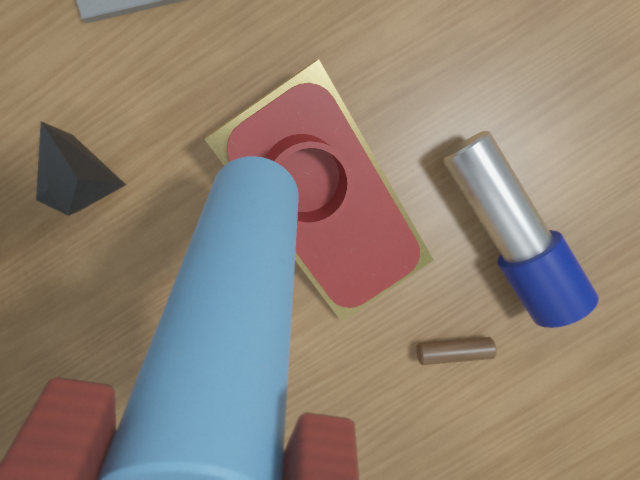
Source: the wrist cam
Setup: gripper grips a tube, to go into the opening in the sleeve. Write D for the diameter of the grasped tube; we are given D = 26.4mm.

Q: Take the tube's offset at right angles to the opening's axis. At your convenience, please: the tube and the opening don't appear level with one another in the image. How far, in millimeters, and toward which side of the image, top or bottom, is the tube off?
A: Toward the top, 2 mm
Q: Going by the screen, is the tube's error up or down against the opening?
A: The error is up on the screen.
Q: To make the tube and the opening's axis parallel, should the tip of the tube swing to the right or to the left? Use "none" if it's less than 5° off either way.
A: Left
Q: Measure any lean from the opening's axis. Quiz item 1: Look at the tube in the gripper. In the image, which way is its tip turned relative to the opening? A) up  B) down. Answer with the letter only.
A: A
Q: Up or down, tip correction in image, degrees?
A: Down 16°
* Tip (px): (255,195)
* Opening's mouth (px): (310,186)
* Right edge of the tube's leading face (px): (298,197)
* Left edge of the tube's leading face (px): (212,193)
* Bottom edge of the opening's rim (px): (310,222)
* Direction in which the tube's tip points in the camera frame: [-0.01, -0.60, 0.80]
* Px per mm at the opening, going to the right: 2.8
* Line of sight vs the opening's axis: 17°
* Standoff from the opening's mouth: 18 mm
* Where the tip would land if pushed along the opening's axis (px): (253,182)
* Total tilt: 19°
